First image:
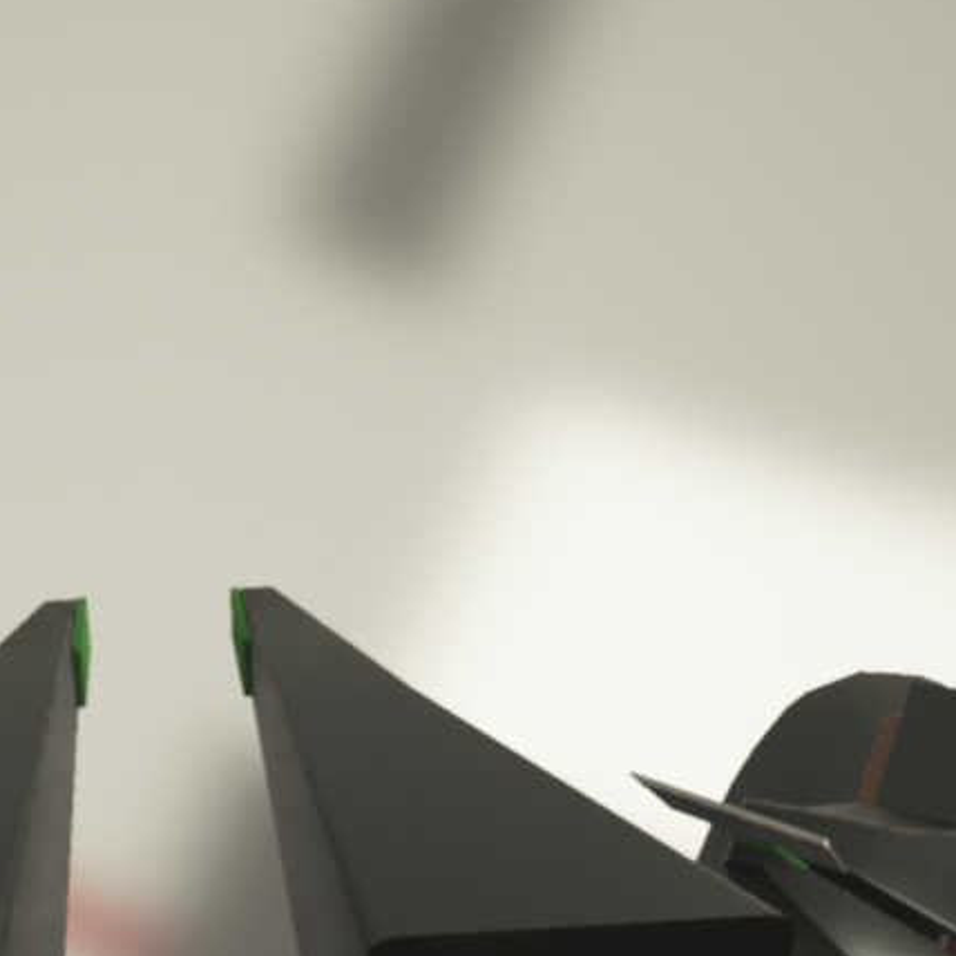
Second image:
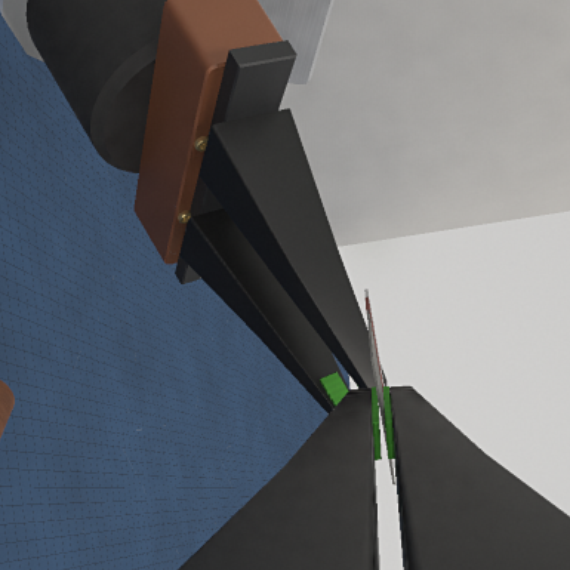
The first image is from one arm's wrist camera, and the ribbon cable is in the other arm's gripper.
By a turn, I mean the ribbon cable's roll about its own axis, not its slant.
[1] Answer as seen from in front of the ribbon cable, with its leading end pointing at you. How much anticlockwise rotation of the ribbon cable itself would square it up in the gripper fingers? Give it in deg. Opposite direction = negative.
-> 5
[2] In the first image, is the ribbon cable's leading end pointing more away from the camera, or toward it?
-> Toward
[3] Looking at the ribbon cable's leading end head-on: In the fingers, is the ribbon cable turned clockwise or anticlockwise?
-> Clockwise
